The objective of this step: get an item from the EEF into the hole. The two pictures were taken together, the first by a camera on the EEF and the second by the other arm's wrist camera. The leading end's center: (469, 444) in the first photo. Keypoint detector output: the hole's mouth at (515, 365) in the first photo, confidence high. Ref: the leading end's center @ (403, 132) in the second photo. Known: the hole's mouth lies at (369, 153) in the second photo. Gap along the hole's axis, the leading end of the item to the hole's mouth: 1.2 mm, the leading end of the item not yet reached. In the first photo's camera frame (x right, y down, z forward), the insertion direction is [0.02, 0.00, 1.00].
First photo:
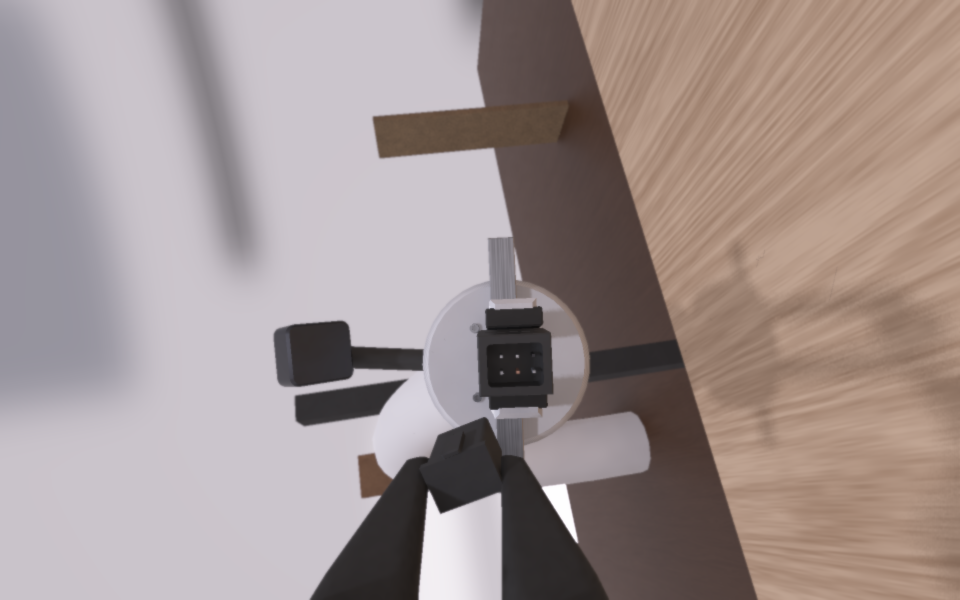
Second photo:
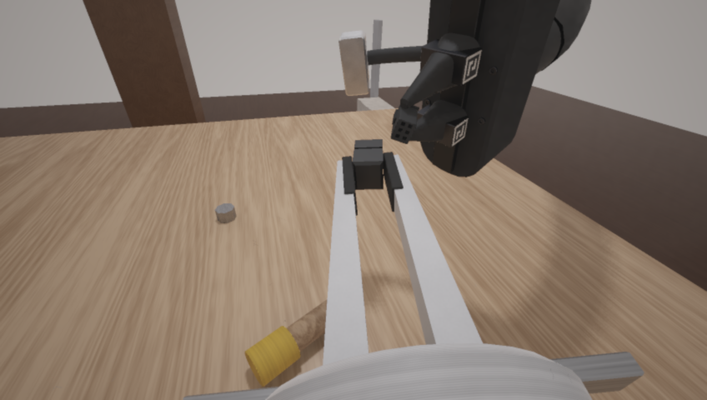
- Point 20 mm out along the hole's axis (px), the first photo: (519, 376)
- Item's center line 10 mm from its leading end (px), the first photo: (466, 461)
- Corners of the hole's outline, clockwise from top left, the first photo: (486, 344), (542, 342), (544, 385), (488, 387)
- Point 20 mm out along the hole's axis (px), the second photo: (370, 136)
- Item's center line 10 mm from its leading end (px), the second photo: (404, 123)
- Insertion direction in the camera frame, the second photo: [-0.06, 0.65, -0.76]
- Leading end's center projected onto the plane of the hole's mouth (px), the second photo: (403, 133)
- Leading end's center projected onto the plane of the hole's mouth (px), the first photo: (469, 443)
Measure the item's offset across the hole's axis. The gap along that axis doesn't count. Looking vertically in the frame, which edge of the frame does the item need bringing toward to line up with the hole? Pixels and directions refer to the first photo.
The top edge
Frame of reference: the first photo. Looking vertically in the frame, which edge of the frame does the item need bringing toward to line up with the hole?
The top edge
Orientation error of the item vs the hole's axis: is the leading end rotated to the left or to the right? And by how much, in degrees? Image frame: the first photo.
2.5 degrees right
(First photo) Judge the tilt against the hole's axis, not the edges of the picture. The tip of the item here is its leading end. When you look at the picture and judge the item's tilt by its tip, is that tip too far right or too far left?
The tip is too far right.
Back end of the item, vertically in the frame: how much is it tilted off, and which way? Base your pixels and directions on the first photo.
7.1°, down
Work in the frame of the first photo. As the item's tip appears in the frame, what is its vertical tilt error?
Tip tilted up
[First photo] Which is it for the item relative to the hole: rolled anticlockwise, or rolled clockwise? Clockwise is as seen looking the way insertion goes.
Anticlockwise
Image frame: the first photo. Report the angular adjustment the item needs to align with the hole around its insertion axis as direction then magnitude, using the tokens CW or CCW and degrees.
CW 20.5
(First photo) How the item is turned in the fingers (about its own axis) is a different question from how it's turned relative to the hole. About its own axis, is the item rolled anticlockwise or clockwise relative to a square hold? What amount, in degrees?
20.5 degrees anticlockwise
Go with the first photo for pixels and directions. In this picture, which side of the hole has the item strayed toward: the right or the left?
It has strayed toward the left.
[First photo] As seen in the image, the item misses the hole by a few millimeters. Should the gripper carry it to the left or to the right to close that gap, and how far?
To the right, 11.7 mm
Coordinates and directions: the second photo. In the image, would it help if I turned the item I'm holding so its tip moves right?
Yes
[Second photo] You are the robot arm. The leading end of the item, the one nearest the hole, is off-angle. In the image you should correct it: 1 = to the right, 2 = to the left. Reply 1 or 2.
1
